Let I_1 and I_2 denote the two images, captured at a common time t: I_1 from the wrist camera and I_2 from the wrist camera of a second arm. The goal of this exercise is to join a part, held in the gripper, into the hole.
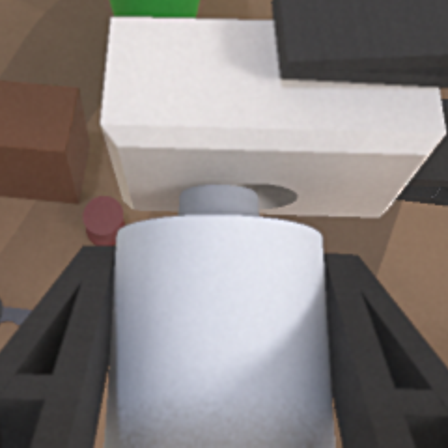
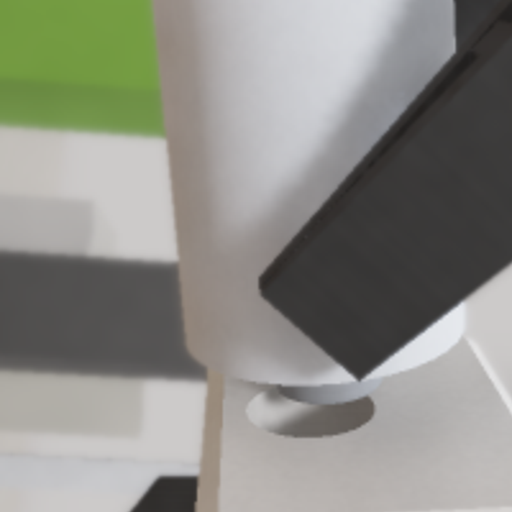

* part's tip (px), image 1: [218, 194]
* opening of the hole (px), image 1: [254, 197]
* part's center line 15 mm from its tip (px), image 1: [218, 317]
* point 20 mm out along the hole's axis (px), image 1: [256, 361]
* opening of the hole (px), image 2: [310, 408]
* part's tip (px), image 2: [328, 381]
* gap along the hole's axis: 0.4 mm
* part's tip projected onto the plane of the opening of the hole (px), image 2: [328, 385]
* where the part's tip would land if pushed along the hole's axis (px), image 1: [218, 191]
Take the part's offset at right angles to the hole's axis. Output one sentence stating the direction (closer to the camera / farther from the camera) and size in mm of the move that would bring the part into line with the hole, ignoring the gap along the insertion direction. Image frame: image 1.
Move it 2.2 mm farther from the camera.
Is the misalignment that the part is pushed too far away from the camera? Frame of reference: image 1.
No
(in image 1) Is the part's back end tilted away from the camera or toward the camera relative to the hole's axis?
away
